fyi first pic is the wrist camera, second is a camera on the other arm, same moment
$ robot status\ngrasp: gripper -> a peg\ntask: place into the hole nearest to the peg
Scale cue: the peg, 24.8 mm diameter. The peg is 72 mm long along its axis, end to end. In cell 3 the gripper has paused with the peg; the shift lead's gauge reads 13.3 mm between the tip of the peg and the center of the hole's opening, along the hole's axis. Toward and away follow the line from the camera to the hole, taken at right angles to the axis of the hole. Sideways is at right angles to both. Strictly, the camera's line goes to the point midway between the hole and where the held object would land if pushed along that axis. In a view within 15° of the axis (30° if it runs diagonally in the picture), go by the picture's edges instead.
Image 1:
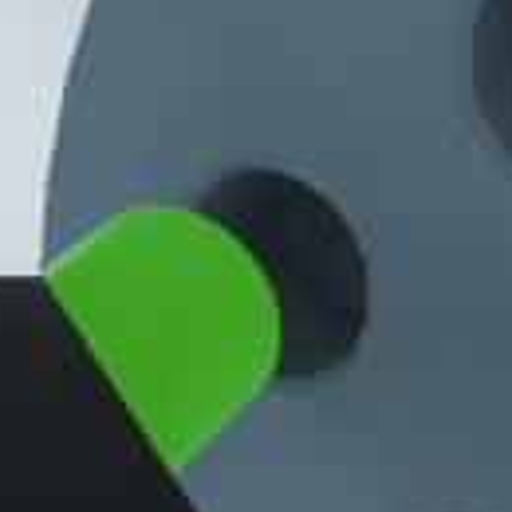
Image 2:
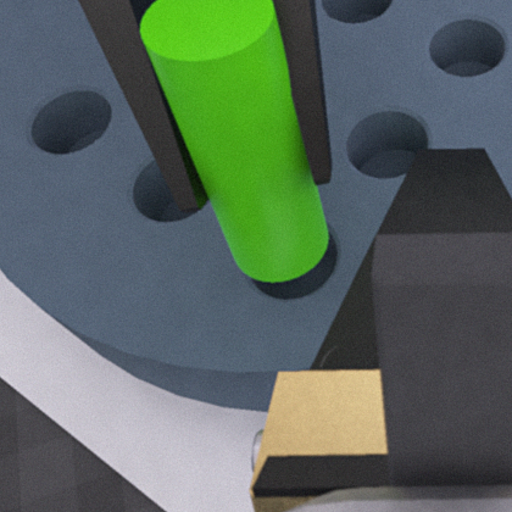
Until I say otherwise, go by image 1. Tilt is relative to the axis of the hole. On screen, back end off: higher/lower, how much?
Lower, 7.2°
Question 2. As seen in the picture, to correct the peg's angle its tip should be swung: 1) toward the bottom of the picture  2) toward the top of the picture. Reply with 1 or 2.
1
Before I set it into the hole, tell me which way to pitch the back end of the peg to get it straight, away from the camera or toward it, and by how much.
Away from the camera by 3.8°
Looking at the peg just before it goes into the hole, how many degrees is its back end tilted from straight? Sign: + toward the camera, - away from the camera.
+3.8°
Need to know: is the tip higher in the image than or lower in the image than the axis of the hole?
Higher
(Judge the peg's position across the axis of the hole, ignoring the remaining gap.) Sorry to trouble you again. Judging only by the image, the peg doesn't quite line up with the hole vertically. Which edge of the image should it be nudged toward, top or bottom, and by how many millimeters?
Bottom, 1.9 mm
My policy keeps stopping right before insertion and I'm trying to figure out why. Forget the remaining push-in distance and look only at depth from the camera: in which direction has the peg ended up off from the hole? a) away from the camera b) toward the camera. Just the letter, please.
a
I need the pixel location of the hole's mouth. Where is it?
(265,280)
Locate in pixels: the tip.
(177,311)
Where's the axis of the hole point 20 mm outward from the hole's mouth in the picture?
(158,342)
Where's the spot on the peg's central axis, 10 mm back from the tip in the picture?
(130,351)
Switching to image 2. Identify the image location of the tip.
(280,241)
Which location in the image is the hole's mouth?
(291,255)
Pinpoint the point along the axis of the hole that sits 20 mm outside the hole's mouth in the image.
(274,220)
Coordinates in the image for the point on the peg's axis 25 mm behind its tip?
(260,179)
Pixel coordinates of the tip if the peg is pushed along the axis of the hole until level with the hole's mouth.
(291,264)
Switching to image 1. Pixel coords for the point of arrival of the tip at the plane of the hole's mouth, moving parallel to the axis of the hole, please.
(247,271)
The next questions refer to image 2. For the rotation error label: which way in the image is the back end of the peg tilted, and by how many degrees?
Right, 4.9°
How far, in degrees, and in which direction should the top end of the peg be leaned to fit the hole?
4.9° to the left
